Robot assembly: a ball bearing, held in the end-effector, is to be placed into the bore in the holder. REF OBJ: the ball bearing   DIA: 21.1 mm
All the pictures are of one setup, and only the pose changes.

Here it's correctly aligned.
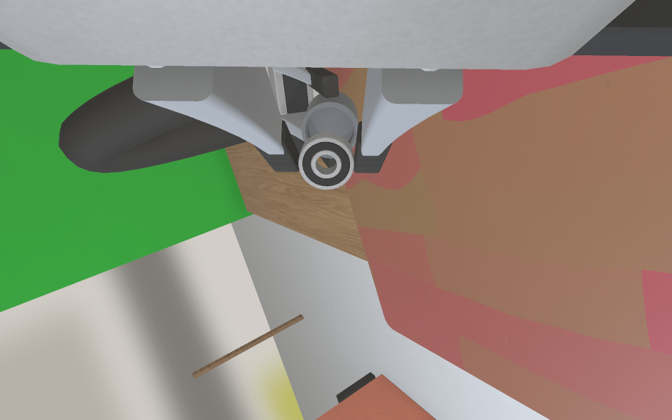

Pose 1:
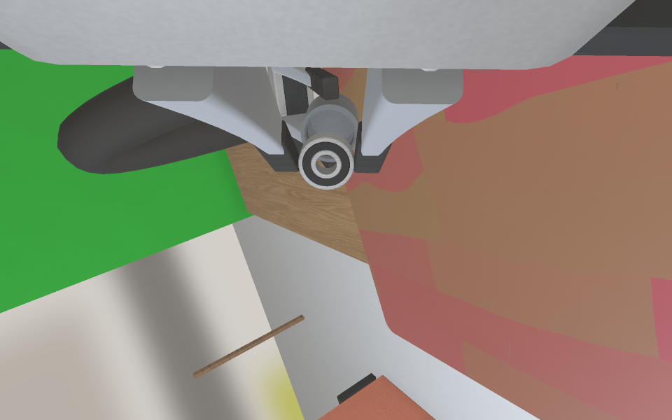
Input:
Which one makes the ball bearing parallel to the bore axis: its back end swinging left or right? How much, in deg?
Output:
Right, 0.2°
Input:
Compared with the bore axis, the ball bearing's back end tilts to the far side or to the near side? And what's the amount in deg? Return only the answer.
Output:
0.0°
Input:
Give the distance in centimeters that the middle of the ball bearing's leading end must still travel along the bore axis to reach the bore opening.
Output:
2.93 cm

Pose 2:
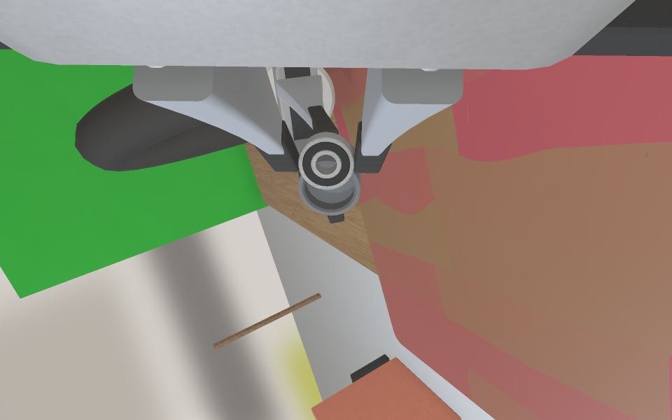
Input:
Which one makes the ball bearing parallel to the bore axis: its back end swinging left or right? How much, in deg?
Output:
Left, 2.9°
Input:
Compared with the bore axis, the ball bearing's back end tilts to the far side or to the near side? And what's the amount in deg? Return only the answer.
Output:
Near side, 4.4°
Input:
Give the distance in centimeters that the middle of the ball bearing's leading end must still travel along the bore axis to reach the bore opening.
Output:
0.78 cm

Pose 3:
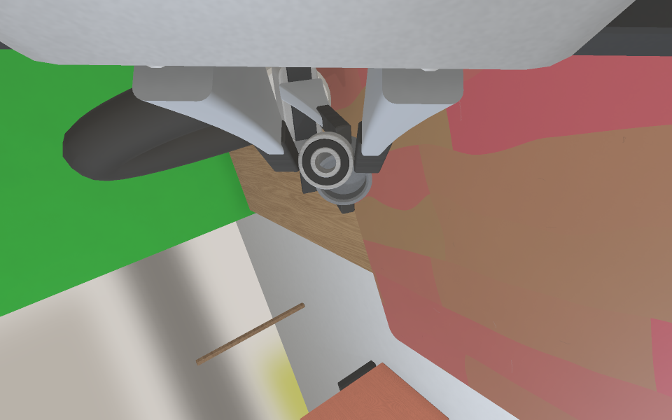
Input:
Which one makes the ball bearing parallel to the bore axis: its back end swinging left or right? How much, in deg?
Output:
Right, 5.3°
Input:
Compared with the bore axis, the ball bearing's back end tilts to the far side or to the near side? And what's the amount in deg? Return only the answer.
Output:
Near side, 10.0°
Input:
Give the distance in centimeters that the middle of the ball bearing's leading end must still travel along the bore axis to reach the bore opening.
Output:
2.19 cm

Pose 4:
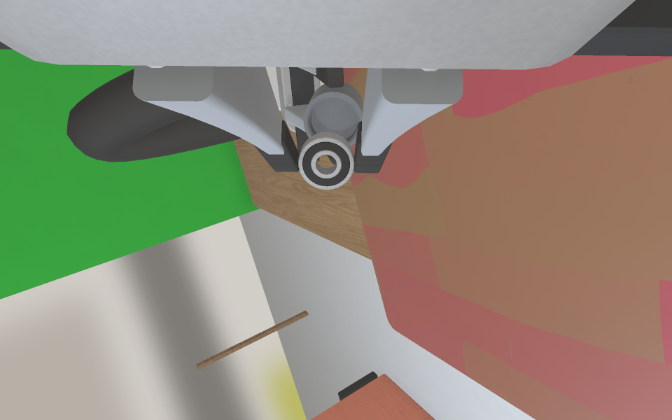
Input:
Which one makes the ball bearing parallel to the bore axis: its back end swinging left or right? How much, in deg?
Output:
Left, 2.0°
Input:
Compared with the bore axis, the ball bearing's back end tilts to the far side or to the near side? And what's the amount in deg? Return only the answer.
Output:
Near side, 0.8°
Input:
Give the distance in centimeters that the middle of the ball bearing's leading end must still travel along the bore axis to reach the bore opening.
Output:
2.93 cm

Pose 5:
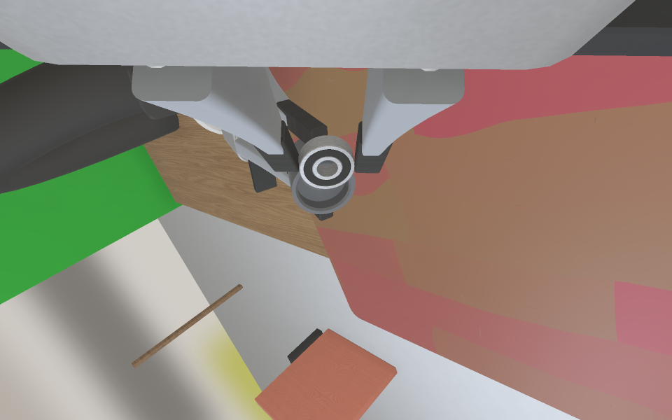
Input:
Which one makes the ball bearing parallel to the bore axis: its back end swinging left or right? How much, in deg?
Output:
Right, 7.6°
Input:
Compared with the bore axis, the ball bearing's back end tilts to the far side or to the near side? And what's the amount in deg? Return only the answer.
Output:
Far side, 7.6°
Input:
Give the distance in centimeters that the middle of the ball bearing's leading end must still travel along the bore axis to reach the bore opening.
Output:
0.33 cm

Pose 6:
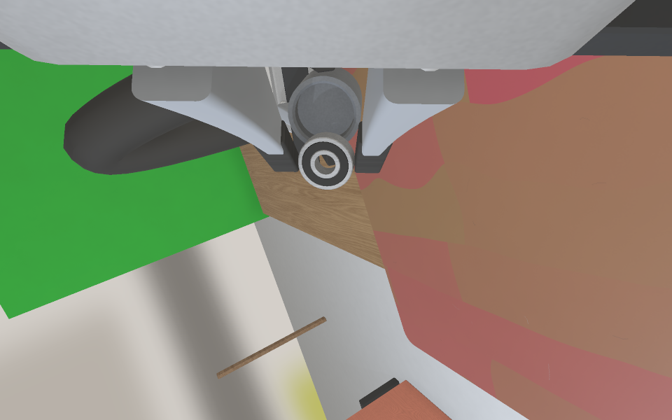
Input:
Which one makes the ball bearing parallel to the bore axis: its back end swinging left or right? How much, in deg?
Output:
Right, 5.4°
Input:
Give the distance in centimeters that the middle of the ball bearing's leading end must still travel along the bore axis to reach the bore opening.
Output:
0.12 cm

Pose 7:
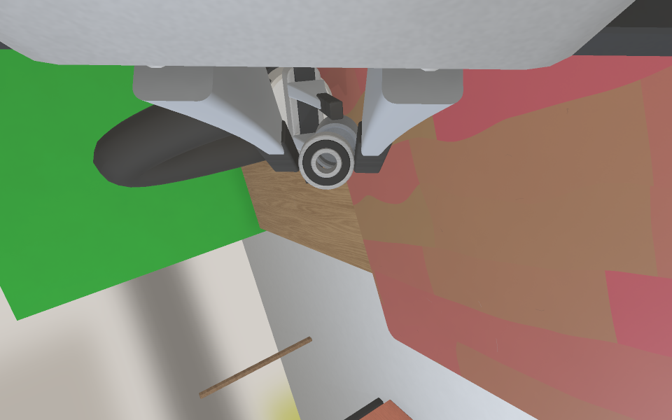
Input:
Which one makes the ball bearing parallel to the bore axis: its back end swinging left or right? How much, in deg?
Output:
Left, 2.8°
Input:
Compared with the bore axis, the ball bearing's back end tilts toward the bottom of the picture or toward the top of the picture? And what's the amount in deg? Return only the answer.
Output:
Up, 2.0°
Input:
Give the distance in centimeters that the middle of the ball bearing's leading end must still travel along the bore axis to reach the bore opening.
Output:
6.35 cm
